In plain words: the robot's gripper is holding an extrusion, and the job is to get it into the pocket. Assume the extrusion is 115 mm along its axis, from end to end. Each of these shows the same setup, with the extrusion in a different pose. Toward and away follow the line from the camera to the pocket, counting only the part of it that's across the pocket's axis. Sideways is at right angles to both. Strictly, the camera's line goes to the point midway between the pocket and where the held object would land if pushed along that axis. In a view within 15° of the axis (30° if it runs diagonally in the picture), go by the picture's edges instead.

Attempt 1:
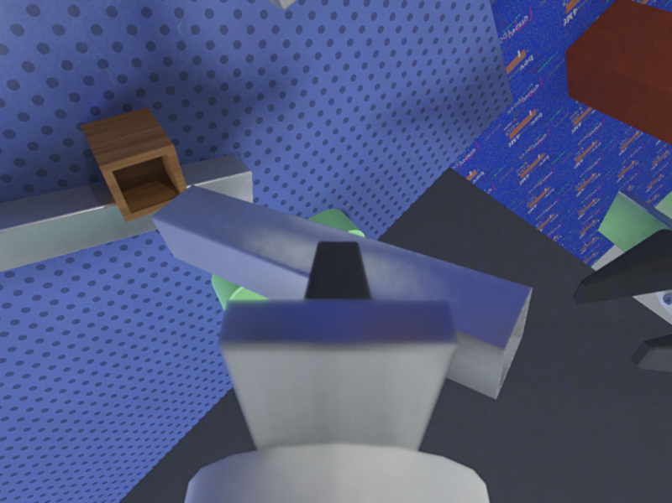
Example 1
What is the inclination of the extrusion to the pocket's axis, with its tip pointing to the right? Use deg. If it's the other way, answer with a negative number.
-25
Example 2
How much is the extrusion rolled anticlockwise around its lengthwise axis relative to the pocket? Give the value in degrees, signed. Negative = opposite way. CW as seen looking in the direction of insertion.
5
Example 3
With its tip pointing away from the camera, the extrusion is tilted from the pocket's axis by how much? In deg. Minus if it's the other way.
7
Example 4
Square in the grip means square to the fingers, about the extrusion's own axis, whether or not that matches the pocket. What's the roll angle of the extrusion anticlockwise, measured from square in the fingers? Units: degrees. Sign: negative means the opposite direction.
3
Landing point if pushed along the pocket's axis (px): (160, 180)

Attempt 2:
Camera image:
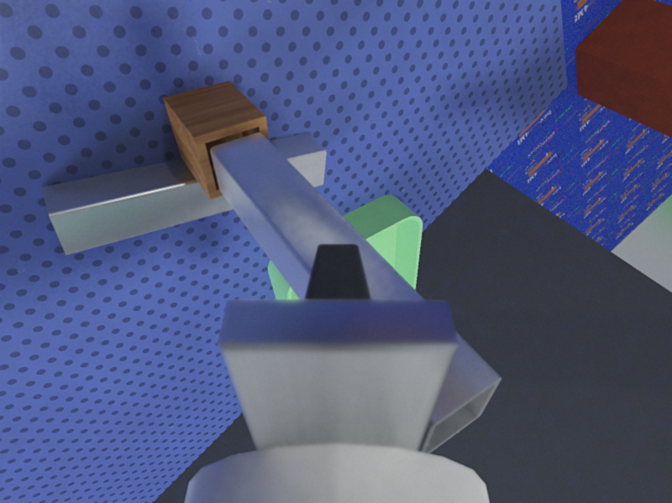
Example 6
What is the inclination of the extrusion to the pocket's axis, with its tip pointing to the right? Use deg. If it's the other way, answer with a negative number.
0
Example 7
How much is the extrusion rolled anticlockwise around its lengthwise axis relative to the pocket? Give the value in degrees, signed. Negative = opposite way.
0
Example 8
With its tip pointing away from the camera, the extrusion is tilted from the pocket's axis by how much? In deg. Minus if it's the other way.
0
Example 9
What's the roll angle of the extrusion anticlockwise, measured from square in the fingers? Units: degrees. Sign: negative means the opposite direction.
0
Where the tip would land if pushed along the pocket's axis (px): (237, 159)

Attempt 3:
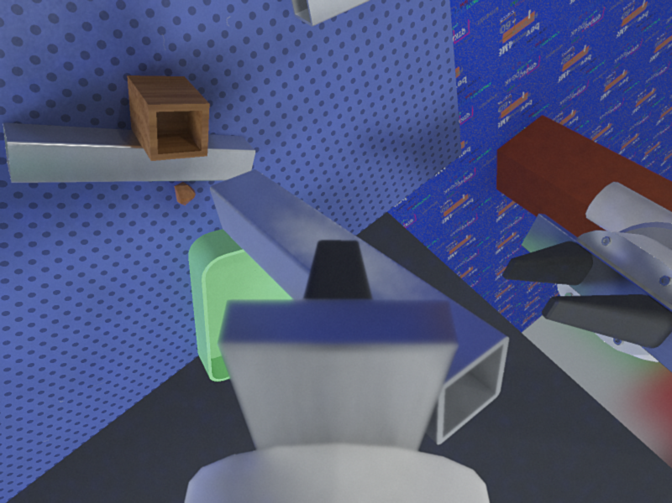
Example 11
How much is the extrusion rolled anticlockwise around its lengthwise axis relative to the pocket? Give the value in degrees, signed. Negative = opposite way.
15
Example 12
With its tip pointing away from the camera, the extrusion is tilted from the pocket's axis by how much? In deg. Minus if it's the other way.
10
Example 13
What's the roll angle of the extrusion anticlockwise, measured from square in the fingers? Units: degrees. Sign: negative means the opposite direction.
0
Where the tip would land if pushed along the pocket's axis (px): (187, 131)

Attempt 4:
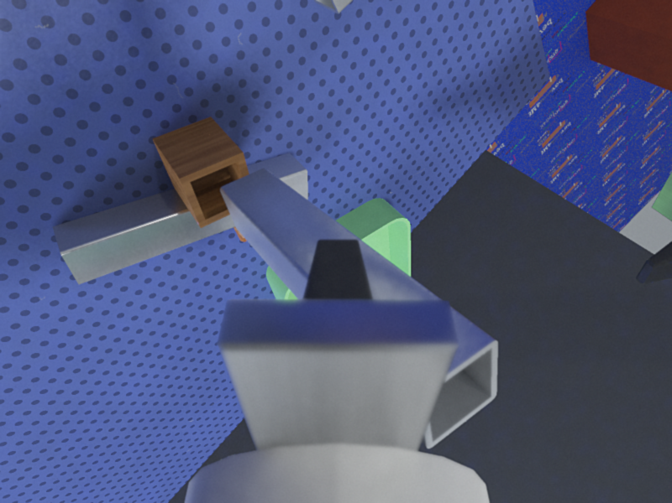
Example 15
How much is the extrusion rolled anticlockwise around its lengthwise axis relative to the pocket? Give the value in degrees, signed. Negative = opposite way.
1
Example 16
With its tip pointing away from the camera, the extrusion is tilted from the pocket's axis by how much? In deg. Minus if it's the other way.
13
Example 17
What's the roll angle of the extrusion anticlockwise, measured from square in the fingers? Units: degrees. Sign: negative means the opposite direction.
6
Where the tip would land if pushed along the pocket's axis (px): (234, 179)

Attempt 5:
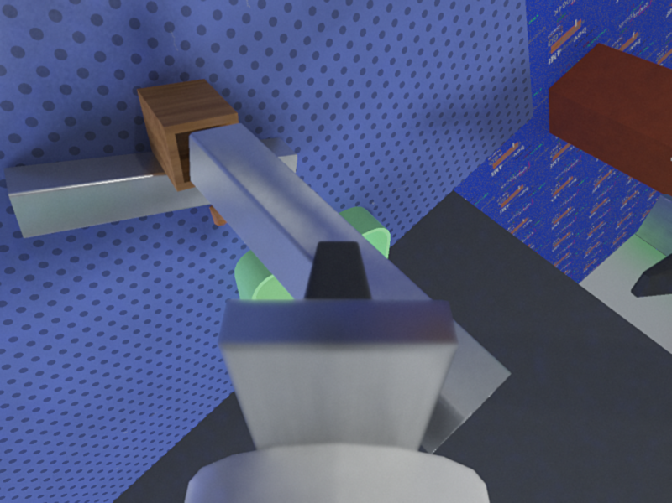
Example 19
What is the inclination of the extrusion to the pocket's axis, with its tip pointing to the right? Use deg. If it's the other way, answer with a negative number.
-4
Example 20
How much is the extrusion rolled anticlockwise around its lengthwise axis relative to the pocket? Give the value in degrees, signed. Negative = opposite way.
-5
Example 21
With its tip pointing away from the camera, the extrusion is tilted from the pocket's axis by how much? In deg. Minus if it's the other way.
-9
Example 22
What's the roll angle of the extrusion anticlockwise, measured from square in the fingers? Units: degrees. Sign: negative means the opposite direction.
-10
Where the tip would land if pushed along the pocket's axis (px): (202, 135)

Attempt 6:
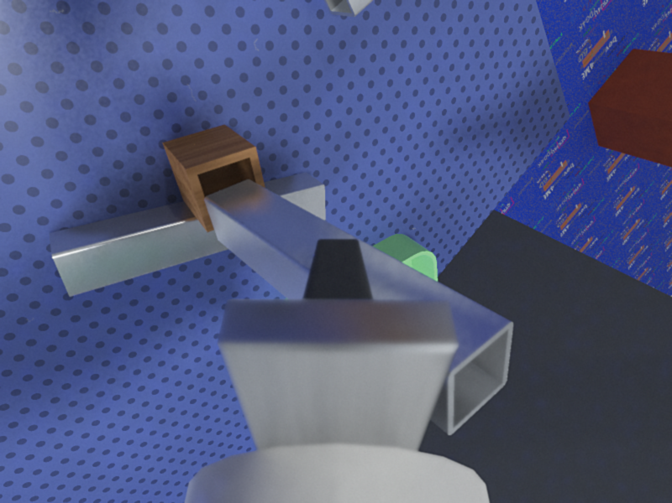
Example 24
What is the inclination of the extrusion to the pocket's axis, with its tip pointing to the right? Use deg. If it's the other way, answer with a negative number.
-6
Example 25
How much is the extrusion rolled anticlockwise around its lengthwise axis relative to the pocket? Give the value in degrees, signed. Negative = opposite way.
0
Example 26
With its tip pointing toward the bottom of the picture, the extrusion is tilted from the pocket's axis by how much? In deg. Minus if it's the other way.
4
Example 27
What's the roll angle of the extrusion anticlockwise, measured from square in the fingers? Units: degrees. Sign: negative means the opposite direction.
-1
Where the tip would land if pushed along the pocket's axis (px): (233, 208)

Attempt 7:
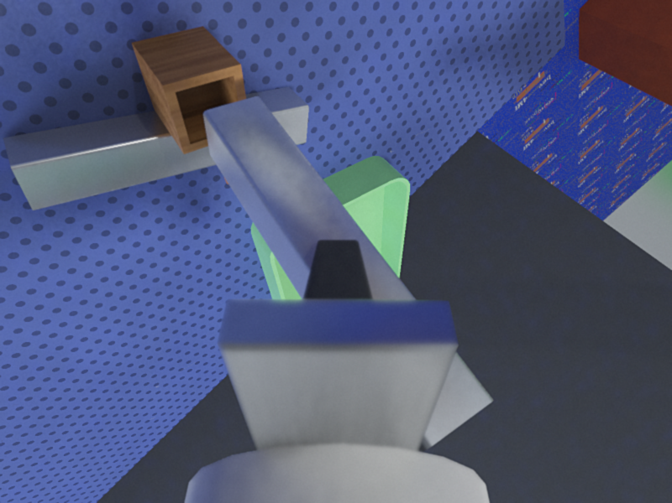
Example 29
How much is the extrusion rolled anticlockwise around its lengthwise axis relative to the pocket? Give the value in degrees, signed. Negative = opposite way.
-1
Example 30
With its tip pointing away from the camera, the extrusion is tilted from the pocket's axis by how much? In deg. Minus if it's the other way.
-7
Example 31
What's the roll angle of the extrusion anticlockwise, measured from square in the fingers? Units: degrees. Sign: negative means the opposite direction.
0
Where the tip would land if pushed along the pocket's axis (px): (219, 109)

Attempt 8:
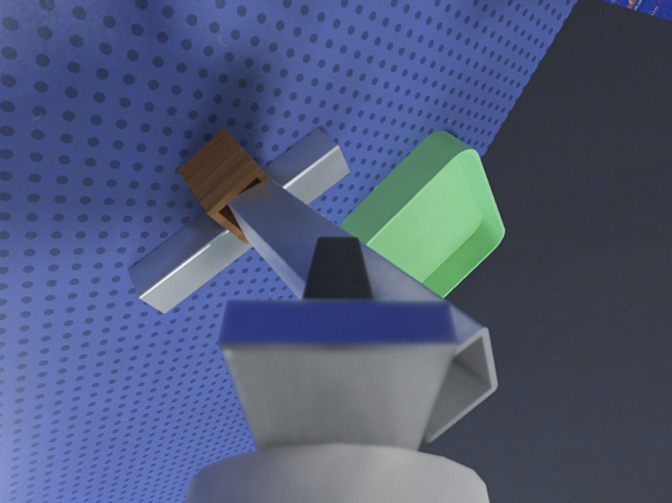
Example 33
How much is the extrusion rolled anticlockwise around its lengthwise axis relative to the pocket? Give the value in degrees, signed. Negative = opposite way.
-18
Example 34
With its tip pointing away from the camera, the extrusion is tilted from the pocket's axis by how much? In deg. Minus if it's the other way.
18
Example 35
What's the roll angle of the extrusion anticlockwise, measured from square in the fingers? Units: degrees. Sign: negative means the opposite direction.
11
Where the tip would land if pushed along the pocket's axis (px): (253, 203)
